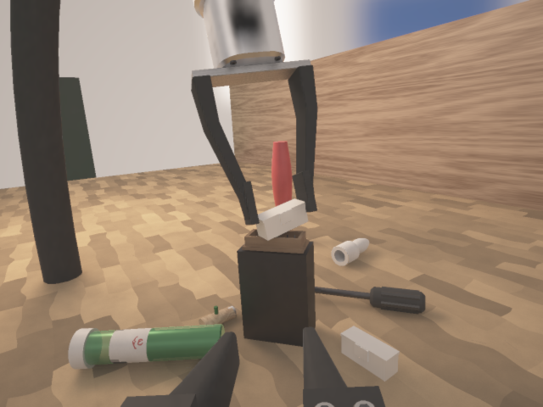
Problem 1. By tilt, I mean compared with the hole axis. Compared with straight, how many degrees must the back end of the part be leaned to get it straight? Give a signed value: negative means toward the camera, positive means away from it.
+6°
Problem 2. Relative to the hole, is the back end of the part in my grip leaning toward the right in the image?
No
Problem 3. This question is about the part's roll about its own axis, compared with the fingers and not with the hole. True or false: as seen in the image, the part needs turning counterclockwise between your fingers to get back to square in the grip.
False
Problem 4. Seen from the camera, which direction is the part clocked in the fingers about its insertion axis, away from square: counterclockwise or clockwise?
counterclockwise
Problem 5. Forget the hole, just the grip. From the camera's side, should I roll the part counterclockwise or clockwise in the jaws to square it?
clockwise
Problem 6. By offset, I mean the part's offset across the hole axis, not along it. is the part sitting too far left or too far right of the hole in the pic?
too far right
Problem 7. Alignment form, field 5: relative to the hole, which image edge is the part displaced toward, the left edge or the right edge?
Right edge
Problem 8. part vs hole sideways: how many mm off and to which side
6.9 mm, right
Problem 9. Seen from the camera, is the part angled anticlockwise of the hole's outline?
Yes
